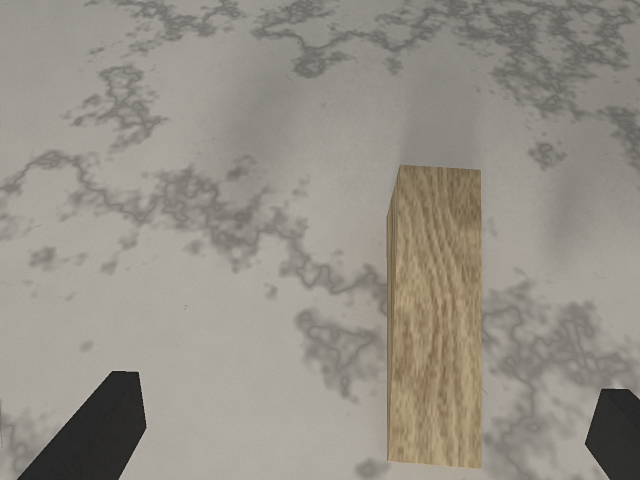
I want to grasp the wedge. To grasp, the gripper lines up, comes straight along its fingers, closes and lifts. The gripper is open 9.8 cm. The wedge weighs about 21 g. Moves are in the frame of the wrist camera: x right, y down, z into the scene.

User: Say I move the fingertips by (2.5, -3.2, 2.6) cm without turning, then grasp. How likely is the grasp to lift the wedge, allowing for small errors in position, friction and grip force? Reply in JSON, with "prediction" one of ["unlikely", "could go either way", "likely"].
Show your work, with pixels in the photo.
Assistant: Open fingertips: (269, 252) and (621, 263)
Their height above the table: 2.9 cm
Way in: clear.
Between the pads: nothing. They close 0.5 cm short of it.
Answer: {"prediction": "unlikely"}

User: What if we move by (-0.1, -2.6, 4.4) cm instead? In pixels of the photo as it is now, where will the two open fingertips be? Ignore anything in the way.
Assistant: (196, 269) and (501, 279)
